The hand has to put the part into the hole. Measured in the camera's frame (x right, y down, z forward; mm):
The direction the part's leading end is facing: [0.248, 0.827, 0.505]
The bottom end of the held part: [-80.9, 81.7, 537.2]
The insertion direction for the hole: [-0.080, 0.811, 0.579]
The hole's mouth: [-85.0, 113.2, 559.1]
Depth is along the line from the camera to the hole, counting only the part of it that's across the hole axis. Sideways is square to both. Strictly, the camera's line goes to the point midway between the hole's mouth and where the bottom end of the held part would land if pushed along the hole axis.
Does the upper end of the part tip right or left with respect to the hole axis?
Left

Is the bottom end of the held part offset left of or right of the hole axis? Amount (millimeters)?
Right, 1.0 mm

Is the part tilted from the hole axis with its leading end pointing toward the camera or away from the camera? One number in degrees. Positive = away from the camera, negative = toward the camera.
-7

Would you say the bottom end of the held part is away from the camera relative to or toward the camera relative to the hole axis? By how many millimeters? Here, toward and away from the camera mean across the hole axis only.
Away, 0.4 mm
